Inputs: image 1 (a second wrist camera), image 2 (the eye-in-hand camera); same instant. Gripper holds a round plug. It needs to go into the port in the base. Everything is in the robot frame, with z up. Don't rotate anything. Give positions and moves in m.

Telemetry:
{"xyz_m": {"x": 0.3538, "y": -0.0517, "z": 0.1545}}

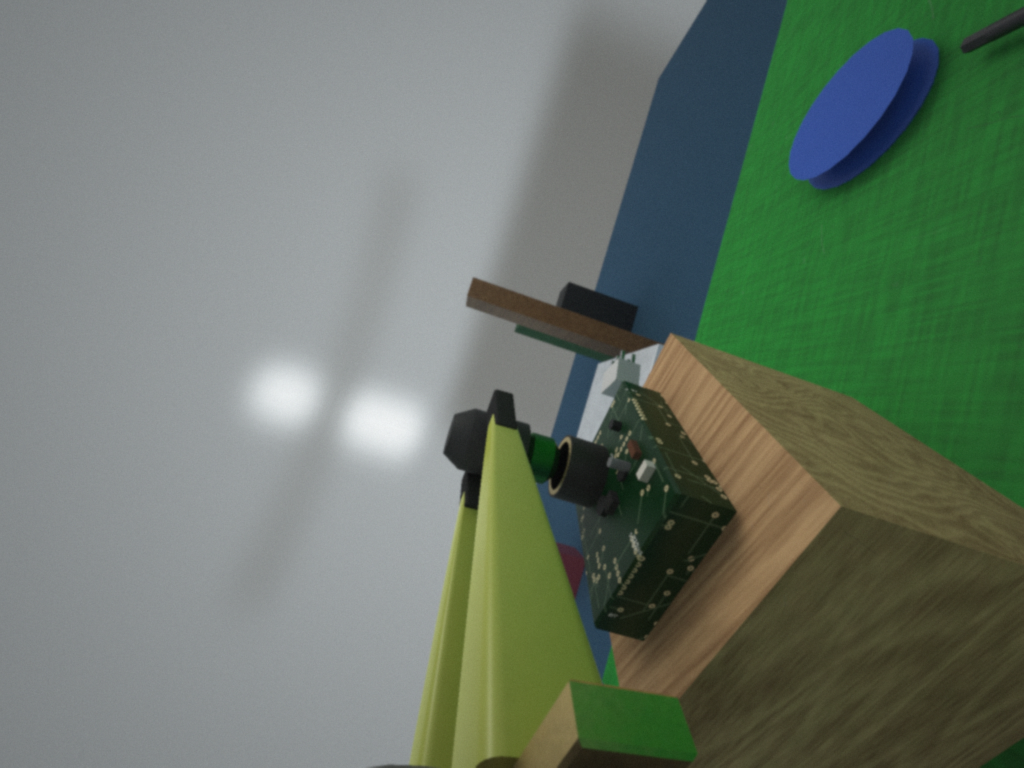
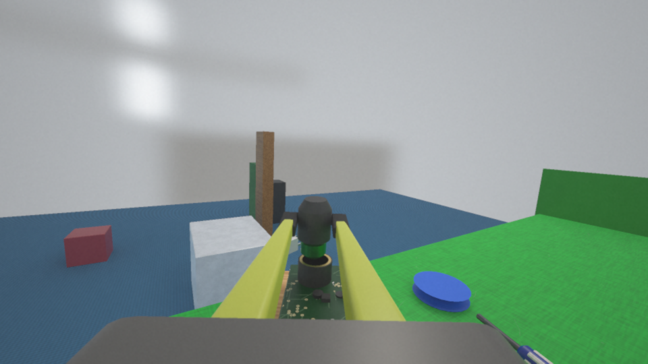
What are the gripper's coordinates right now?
{"x": 0.3538, "y": -0.0517, "z": 0.1545}
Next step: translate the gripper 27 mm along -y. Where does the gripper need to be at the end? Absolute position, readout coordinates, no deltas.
{"x": 0.3538, "y": -0.0787, "z": 0.1545}
